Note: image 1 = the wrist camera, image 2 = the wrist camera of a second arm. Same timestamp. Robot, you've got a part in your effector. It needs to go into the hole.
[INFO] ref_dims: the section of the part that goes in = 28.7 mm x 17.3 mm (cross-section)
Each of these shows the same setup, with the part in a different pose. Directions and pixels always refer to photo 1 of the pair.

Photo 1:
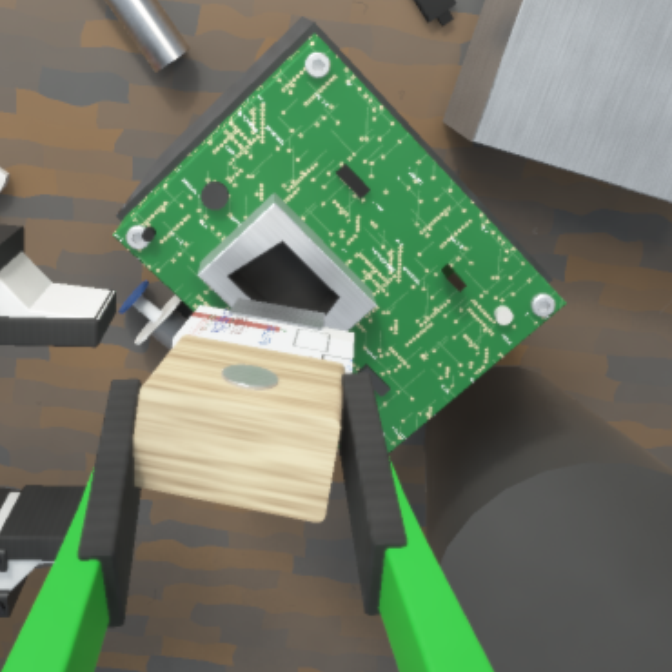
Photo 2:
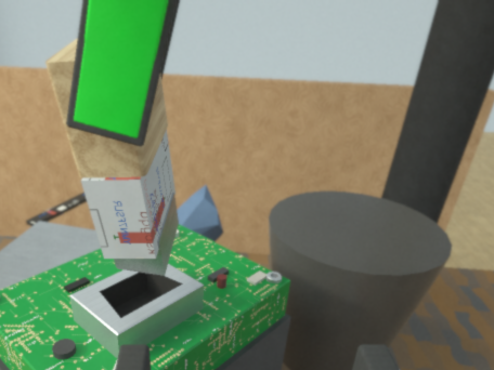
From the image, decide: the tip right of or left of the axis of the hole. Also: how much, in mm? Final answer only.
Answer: Left, 3.3 mm

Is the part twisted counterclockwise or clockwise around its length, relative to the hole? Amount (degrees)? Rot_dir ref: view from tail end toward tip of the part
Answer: Counterclockwise, 38°

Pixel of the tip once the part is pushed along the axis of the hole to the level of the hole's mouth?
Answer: [276, 307]

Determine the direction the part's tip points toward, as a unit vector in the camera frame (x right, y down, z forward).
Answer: [0.10, -0.12, 0.99]

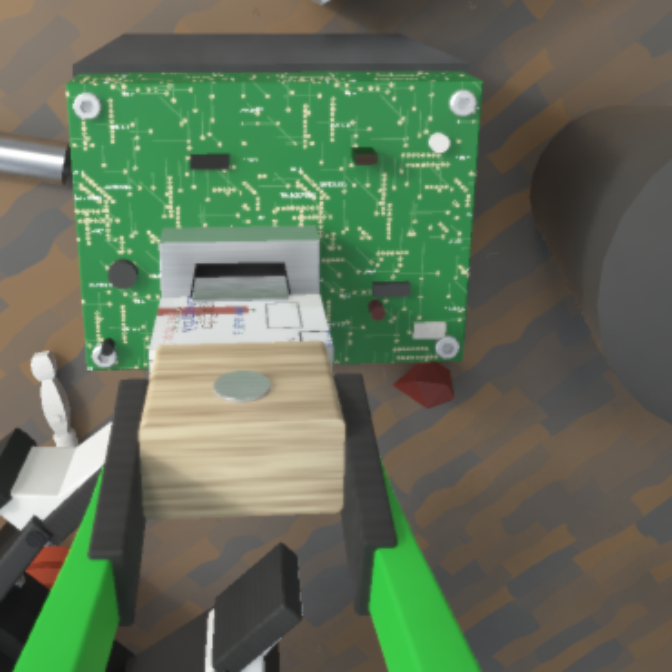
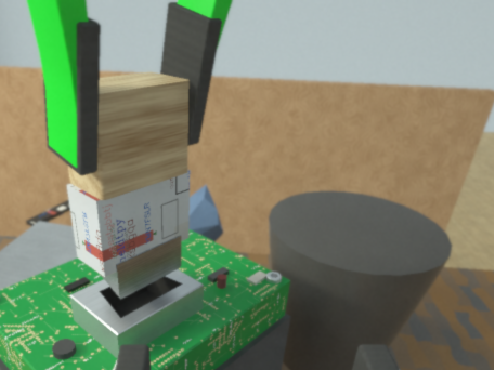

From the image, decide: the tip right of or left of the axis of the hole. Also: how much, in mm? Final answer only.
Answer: 0.0 mm

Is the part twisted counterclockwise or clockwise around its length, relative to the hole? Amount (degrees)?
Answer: 0°

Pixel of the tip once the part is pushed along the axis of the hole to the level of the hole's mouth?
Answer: [240, 295]

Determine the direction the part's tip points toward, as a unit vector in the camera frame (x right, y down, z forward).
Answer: [-0.06, -0.28, 0.96]

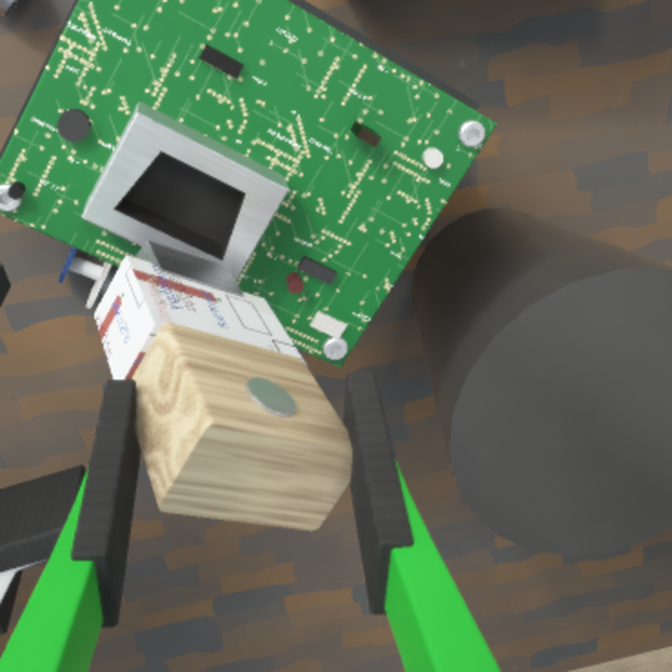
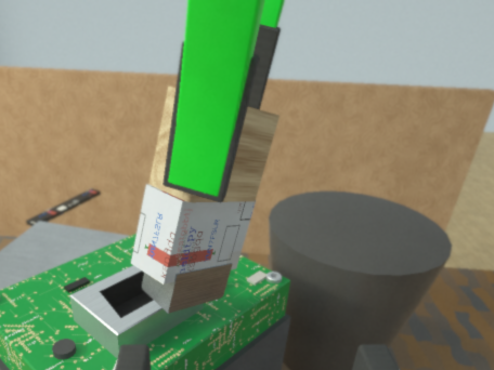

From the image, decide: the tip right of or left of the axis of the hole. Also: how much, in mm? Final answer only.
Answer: Left, 3.9 mm

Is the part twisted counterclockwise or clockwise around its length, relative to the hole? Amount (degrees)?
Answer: 0°

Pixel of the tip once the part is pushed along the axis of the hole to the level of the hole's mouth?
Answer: [170, 272]

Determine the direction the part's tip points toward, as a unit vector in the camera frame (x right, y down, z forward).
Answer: [-0.37, -0.43, 0.82]

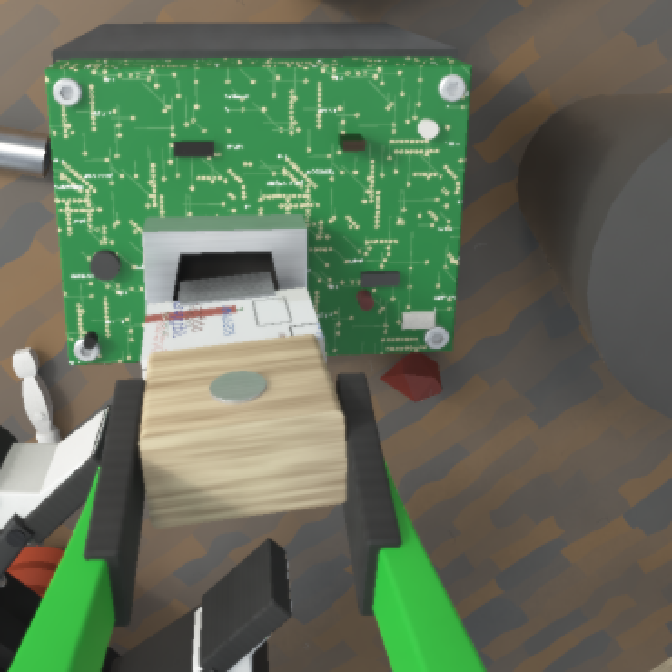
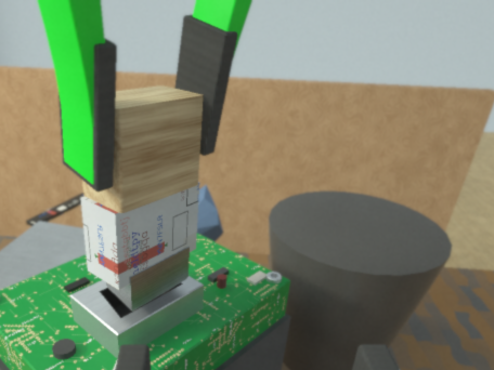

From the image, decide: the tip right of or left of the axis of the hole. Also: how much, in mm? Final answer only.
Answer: Right, 0.2 mm

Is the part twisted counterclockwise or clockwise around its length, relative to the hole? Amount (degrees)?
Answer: Counterclockwise, 4°

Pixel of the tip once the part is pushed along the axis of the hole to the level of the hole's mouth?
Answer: [227, 300]

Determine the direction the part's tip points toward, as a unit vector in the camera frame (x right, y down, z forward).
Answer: [-0.12, -0.28, 0.95]
